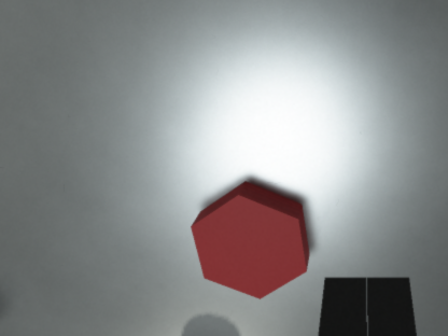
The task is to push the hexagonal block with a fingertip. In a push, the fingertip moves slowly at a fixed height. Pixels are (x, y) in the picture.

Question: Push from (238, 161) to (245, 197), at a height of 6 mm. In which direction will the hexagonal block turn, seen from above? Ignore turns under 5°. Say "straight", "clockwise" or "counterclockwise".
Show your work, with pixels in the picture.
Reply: In the picture, it goes mostly down.
The center of mass is at (252, 241). Projected to the push's height, it's at (254, 237).
The push's line passes through the center of mass.
Pushing down, through the center of mass, slides it with almost no turn.
Answer: straight
